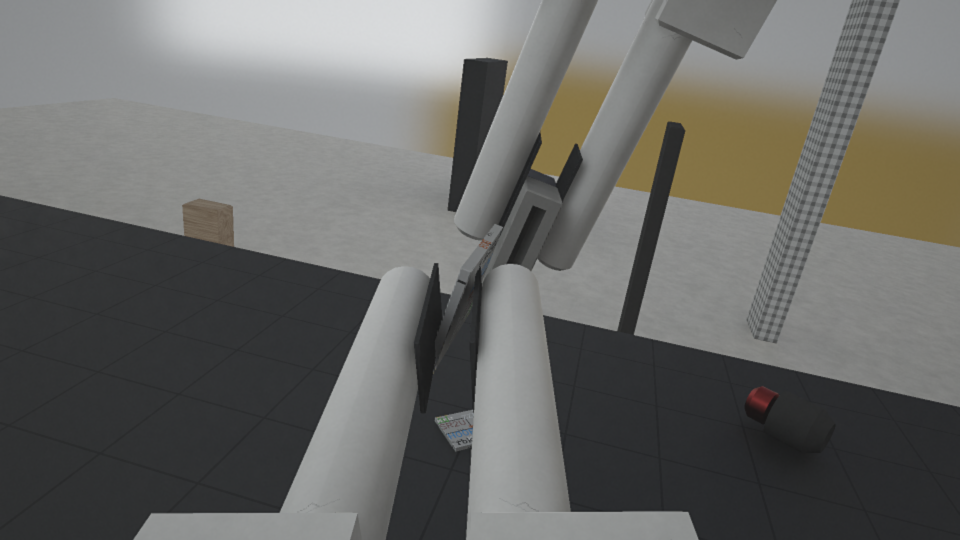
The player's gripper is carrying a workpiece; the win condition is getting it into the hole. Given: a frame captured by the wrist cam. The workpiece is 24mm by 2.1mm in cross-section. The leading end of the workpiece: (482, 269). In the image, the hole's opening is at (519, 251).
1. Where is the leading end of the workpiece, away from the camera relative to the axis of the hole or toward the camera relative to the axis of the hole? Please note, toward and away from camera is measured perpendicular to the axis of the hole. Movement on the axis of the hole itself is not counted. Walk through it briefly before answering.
Leading end at (482, 269), hole at (519, 251)
Gap along the axis ≈ 13.4 mm
Pushed straight in, it lands at (483, 248)
Its miss has a component of 2.9 px toward the camera
Scale that way ≈ 3.53 px/mm
Offset = 2.9 / 3.53 = 0.8 mm
Final answer: toward
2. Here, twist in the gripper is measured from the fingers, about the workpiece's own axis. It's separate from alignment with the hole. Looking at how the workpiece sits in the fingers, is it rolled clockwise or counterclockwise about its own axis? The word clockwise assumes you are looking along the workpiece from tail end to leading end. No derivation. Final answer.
clockwise
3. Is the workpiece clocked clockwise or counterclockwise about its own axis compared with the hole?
counterclockwise
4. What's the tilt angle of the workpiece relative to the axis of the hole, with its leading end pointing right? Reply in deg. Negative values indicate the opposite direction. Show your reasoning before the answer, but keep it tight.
Leading end at (482, 269)
30 mm back along its center line: (448, 319)
If it were straight, that would be at (477, 331)
The difference has a component of 28.9 px left
At about 5.11 px/mm, that's 28.9 / 5.11 = 5.7 mm
Its tail end leans asin(5.7 / 30) = 11° that way, so its leading end points right
Final answer: +11
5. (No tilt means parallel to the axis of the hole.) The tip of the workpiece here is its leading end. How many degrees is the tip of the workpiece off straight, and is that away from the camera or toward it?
5°, away from the camera
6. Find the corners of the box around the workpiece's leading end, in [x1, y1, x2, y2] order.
[462, 223, 503, 312]
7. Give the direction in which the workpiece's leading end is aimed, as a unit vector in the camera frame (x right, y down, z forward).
[0.22, -0.33, 0.92]
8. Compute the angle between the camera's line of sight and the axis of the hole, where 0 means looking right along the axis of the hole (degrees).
22°
